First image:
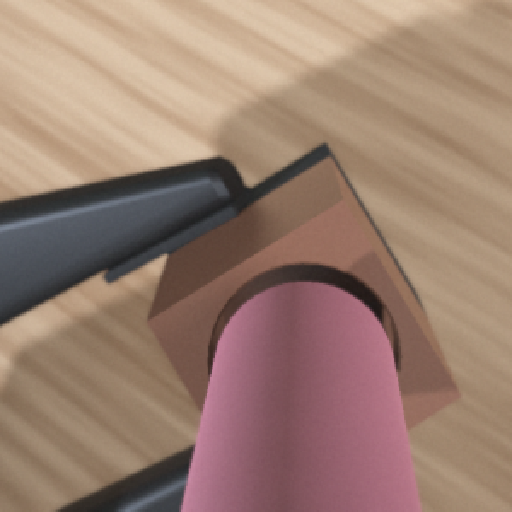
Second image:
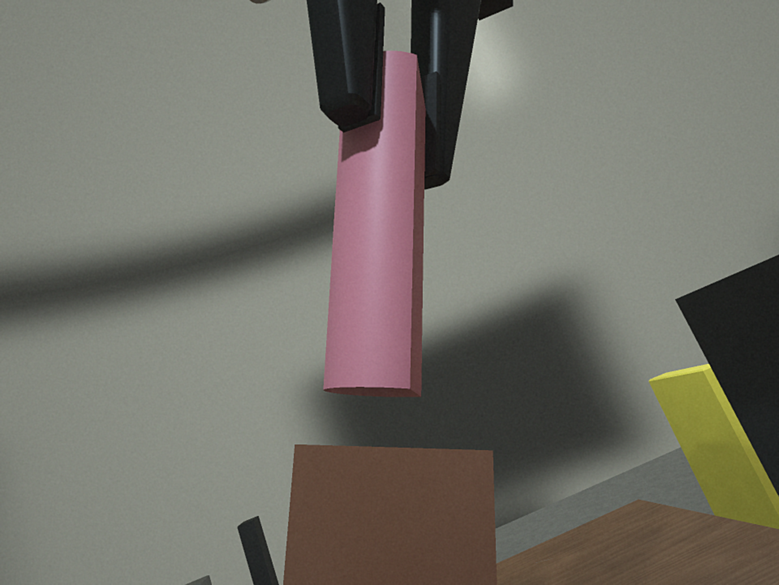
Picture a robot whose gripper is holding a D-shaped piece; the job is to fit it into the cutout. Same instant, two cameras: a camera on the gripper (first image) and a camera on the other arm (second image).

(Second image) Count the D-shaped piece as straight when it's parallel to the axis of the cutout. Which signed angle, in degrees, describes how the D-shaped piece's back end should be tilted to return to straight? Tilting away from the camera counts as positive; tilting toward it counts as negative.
+3°

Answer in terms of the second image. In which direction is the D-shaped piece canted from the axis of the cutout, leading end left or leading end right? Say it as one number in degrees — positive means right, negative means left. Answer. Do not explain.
0

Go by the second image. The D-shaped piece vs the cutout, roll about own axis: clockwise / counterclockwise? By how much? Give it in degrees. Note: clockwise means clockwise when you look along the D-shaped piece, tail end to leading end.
9 deg clockwise

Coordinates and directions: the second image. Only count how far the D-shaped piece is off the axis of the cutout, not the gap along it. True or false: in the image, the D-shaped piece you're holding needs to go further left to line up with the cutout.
False

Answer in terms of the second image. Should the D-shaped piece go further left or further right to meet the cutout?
right

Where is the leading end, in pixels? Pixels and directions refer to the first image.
(304, 372)

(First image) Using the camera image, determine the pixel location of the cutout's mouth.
(304, 359)

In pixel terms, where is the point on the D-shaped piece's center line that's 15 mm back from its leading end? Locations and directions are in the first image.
(303, 432)

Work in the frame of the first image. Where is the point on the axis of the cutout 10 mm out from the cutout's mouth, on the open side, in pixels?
(307, 391)

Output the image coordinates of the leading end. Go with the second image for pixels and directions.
(382, 392)

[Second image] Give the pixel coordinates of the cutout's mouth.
(392, 450)

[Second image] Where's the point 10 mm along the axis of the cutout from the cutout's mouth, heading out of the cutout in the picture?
(394, 392)

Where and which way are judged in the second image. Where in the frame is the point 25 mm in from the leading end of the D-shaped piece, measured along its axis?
(387, 263)

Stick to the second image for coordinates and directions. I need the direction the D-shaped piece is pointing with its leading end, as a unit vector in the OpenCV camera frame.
[-0.03, 0.96, -0.26]

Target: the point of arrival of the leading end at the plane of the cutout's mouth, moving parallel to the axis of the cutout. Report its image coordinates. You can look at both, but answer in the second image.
(380, 449)

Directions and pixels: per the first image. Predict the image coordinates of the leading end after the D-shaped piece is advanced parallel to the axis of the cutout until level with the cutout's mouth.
(301, 341)

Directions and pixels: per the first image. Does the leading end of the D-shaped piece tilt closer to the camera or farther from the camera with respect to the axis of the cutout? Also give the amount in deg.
1 deg closer

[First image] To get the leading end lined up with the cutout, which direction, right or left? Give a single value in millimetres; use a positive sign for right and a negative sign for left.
0.2
